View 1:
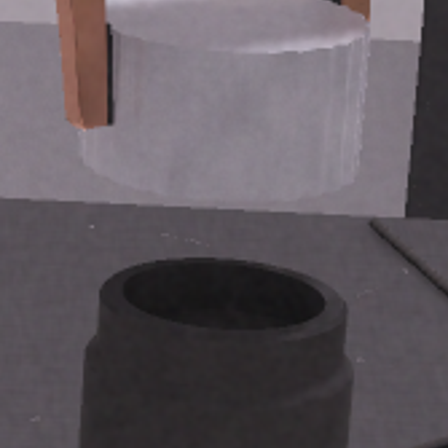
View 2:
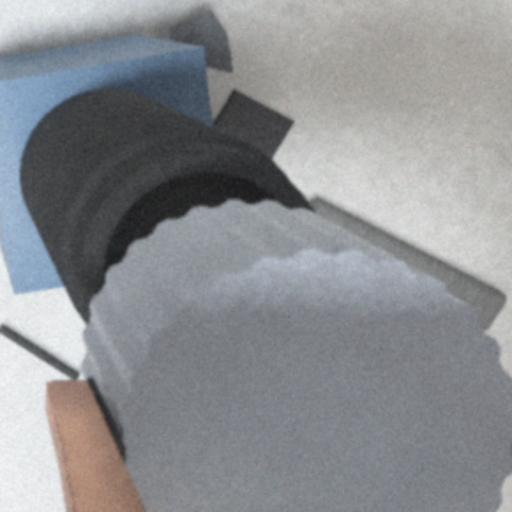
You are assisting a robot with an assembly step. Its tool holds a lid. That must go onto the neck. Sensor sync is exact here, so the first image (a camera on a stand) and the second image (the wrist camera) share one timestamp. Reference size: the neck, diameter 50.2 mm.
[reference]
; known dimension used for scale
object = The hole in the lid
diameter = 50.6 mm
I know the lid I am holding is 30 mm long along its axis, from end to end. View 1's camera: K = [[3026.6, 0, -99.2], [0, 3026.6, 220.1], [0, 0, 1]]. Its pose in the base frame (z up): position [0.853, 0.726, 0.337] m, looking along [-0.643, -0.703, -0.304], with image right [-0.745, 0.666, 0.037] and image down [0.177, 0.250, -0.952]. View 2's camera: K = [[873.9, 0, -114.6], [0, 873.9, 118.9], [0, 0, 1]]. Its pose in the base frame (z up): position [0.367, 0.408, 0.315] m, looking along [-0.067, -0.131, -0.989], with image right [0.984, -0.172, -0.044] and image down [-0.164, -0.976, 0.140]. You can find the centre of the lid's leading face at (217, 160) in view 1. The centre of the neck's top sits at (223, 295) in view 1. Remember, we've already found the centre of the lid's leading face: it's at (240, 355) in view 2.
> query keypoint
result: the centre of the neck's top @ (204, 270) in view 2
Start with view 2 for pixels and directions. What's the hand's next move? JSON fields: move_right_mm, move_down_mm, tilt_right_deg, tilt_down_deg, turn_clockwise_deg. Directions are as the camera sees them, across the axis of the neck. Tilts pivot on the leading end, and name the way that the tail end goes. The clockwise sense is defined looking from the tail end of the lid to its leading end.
{"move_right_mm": 1.6, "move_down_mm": -6.9, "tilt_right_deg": 0, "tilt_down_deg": 0, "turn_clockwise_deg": 0}
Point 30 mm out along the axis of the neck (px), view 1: (233, 153)
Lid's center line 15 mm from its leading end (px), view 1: (223, 88)
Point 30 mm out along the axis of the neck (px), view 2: (260, 325)
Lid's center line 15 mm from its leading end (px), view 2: (274, 393)
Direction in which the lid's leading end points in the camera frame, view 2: [0.04, -0.14, 0.99]
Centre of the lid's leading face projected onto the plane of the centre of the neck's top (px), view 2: (195, 303)
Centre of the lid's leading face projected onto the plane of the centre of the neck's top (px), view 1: (209, 284)
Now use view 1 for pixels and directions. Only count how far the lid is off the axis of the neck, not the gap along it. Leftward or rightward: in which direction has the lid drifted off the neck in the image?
Leftward
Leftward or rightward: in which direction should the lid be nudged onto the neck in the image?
Rightward
